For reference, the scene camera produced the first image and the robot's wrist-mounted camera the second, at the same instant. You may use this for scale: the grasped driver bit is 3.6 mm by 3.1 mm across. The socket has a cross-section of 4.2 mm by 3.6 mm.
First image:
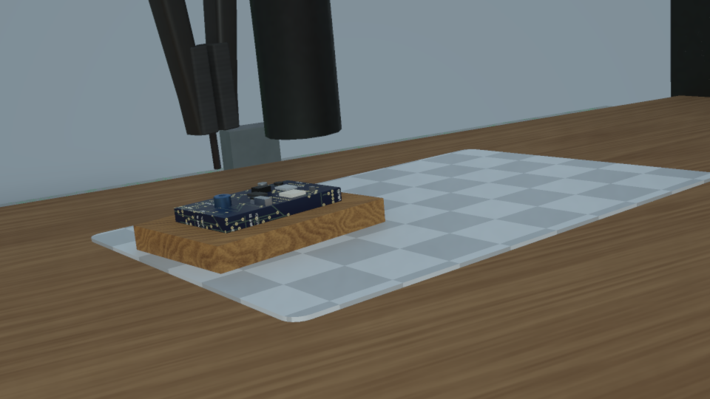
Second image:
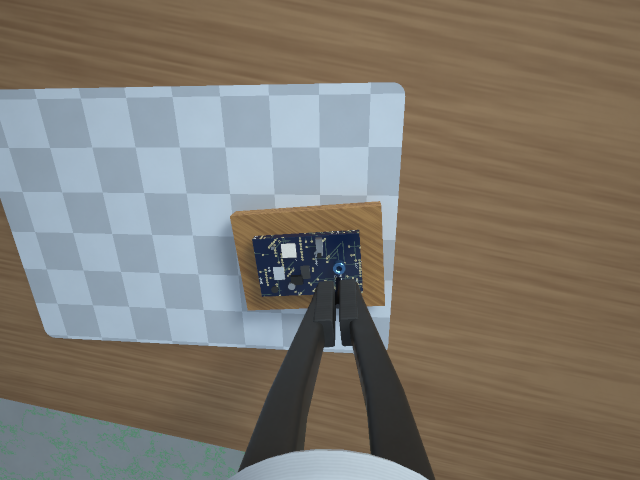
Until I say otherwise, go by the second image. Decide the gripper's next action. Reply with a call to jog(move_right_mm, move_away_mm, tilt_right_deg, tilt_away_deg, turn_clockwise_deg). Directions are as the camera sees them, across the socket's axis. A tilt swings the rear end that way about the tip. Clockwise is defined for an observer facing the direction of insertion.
jog(-0.1, -0.8, -2, 1, 1)

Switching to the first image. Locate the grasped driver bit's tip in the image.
(217, 168)

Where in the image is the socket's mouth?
(221, 195)

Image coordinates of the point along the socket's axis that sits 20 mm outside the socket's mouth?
(217, 155)

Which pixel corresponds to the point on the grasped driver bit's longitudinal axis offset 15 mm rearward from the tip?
(213, 138)

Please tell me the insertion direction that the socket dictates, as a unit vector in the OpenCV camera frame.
[0.08, 0.97, 0.21]

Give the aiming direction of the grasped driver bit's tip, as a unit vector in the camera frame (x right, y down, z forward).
[0.10, 0.96, 0.25]

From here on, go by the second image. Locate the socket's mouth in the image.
(339, 269)

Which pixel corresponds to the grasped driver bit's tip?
(338, 279)

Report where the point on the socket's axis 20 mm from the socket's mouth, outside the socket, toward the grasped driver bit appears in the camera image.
(337, 282)

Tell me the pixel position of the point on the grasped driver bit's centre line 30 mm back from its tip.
(337, 303)

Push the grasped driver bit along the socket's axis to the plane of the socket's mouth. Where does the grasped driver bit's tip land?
(339, 270)

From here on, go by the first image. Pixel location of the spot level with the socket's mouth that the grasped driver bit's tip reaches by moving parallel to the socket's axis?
(220, 195)
